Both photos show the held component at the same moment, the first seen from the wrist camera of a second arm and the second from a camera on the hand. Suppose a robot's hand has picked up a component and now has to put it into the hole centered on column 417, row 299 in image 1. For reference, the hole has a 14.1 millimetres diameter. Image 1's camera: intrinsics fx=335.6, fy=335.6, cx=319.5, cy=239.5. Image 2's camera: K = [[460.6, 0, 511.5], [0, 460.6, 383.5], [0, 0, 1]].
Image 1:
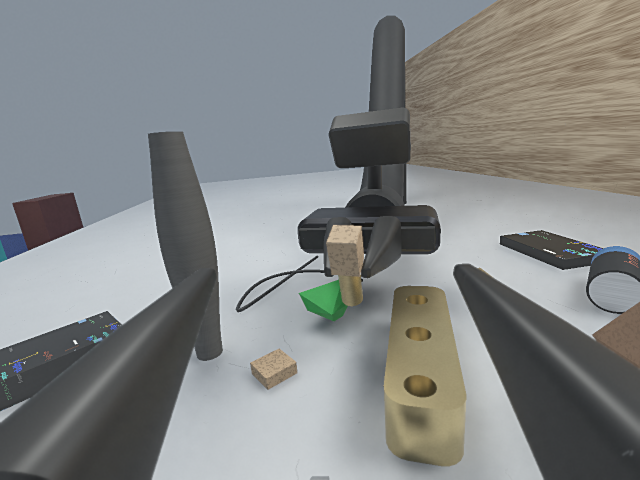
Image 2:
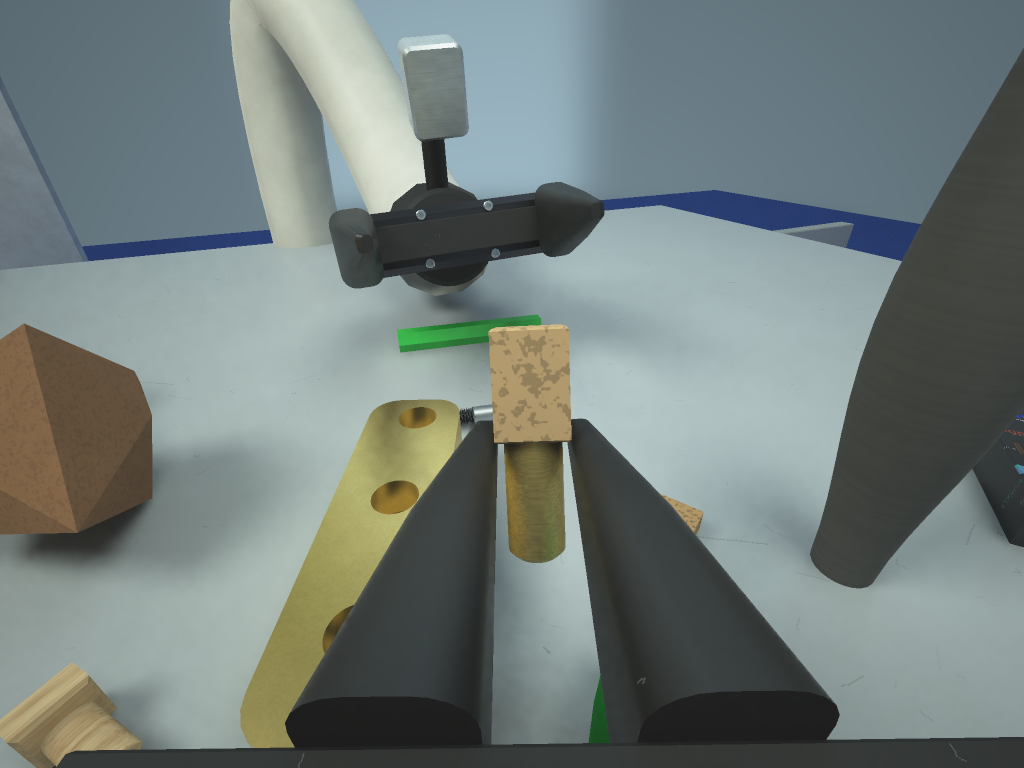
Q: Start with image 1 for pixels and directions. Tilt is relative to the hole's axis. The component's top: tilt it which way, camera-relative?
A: Away from the camera.

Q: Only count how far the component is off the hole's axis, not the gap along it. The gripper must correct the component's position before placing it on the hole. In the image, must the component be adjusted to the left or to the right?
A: To the right

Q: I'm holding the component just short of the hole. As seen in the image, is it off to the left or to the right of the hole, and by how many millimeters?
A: To the left, 41.7 mm

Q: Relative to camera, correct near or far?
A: Far

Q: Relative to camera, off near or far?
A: Near

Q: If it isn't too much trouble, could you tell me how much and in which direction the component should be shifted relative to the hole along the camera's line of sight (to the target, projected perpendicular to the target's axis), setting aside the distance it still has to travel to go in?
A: 12.0 mm away from the camera
